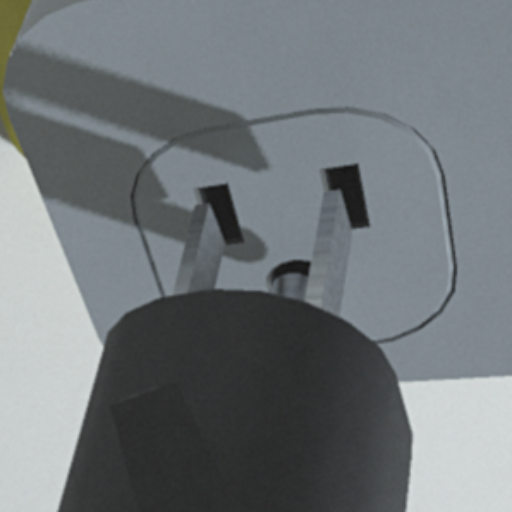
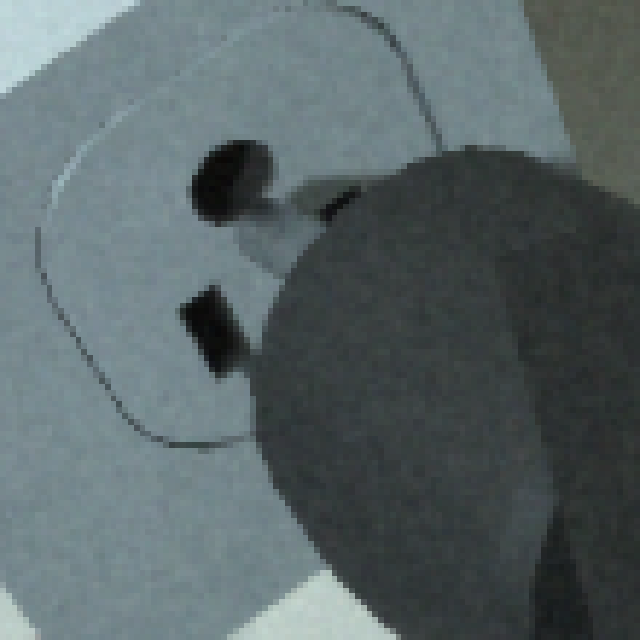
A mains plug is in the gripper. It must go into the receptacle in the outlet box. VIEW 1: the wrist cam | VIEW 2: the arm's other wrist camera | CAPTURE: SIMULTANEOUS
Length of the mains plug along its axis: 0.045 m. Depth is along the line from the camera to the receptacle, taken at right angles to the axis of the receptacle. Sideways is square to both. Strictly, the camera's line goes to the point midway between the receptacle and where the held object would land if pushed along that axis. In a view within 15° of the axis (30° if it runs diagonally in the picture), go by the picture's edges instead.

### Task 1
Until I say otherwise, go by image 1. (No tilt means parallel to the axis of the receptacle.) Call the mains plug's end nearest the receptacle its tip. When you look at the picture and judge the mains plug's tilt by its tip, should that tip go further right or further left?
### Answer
The tip should go further left.
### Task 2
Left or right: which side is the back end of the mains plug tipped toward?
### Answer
Left
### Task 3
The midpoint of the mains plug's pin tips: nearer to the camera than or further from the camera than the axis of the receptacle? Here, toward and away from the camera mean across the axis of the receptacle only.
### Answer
nearer
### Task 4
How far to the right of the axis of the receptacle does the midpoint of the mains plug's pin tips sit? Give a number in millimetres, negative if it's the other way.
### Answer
-0.5
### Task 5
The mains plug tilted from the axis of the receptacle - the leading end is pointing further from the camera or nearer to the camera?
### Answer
nearer
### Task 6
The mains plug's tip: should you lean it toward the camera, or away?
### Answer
away
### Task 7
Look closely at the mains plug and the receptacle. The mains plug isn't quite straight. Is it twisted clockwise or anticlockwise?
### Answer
anticlockwise
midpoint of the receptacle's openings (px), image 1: (289, 243)
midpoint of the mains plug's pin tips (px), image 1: (284, 248)
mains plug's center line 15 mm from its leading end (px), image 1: (262, 362)
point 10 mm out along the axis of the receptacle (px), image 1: (282, 306)
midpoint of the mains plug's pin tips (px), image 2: (296, 285)
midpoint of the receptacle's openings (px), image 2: (262, 238)
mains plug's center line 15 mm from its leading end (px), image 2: (417, 366)
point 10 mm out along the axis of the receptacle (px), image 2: (332, 307)
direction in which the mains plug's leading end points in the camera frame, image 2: [-0.40, -0.31, 0.87]
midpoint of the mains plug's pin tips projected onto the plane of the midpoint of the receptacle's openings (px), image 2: (272, 261)
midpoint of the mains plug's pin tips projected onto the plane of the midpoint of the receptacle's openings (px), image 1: (286, 226)
